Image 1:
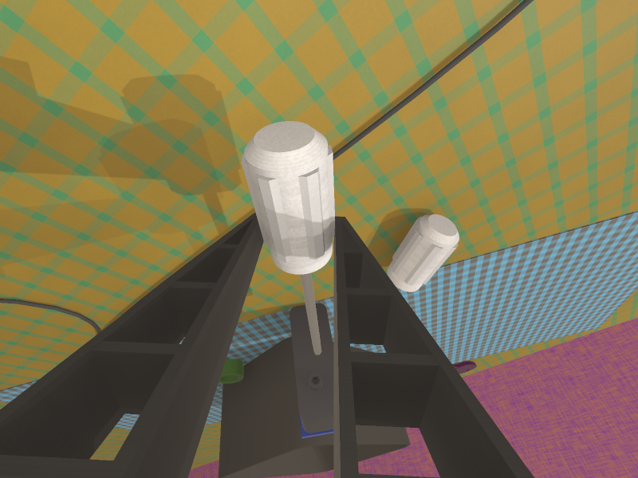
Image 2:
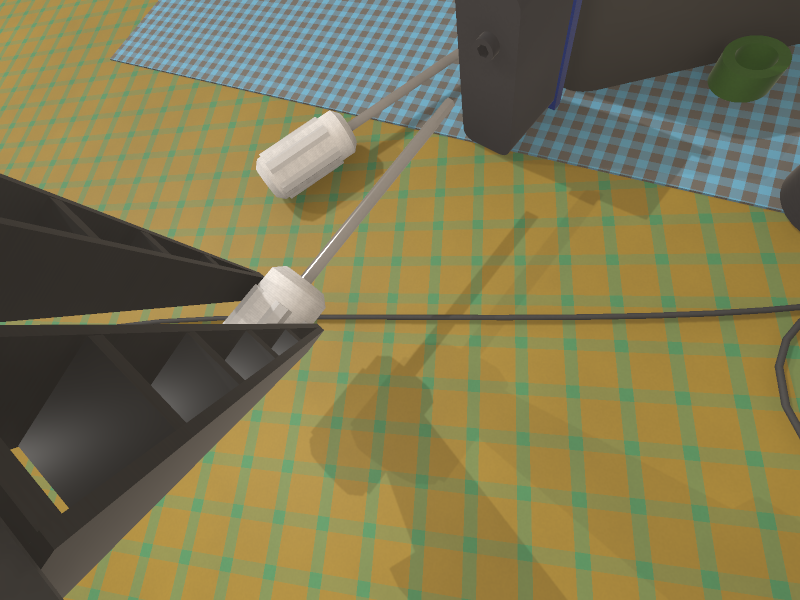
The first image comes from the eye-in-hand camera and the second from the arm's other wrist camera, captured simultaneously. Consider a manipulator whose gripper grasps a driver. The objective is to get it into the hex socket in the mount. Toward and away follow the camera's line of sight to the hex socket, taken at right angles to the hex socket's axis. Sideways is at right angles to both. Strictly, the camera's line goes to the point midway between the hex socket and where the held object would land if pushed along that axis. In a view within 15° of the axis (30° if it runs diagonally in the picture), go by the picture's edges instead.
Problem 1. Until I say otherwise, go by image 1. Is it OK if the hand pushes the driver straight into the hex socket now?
Not yet. Tilt the driver's rear end 3° right, pivoting on its tip. Turn it 11° counterclockwise, as seen from its rear end. Shift the driver 2.0 mm left and 9.9 mm to the near side. Then push it straight in.
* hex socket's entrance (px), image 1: [315, 380]
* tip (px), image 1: [317, 351]
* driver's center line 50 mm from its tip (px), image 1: [310, 301]
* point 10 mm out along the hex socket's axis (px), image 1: [315, 374]
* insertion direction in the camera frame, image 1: [0.02, 0.67, 0.75]
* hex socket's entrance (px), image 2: [482, 51]
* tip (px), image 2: [450, 102]
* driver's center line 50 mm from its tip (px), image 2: [362, 210]
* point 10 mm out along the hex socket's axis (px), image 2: [464, 71]
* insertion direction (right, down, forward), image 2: [0.64, -0.75, 0.15]
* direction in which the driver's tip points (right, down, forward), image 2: [0.60, -0.79, 0.14]
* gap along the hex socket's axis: 14.8 mm
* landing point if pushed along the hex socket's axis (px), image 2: [476, 73]
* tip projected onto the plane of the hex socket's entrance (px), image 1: [318, 362]
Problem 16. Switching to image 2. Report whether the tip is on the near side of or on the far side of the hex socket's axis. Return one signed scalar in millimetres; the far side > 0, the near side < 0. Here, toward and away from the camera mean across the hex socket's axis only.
9.5
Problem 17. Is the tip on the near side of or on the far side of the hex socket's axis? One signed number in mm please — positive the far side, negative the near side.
9.5
